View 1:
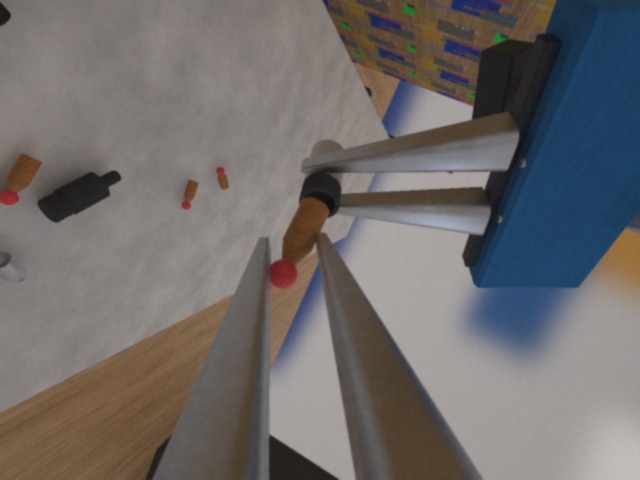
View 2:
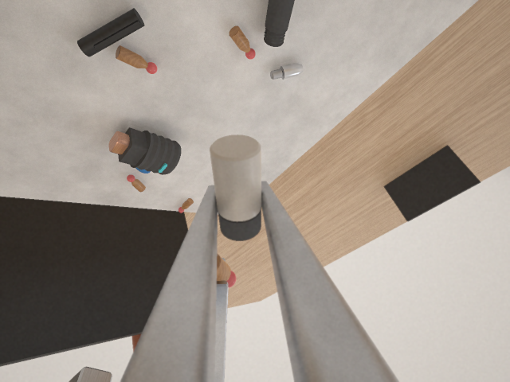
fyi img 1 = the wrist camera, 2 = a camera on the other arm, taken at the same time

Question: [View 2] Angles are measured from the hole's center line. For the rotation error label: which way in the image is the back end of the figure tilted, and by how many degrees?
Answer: Right, 15°
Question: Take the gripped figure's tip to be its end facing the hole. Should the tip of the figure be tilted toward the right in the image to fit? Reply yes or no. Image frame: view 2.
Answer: yes
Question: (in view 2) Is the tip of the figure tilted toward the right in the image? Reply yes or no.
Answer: no
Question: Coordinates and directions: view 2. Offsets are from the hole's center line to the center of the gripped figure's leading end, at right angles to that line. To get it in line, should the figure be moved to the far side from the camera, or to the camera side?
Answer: To the far side from the camera, 1.2 mm.
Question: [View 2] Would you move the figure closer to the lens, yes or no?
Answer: No
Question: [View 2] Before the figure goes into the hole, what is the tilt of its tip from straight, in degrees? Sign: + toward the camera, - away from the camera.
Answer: +16°
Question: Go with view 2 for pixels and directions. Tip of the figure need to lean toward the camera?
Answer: No
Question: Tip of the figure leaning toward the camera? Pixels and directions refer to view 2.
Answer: Yes
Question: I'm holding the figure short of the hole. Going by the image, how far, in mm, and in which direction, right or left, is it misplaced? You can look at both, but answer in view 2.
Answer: 18.1 mm, left
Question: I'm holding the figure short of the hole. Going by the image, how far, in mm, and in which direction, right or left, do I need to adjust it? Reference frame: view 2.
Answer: 18.1 mm, right
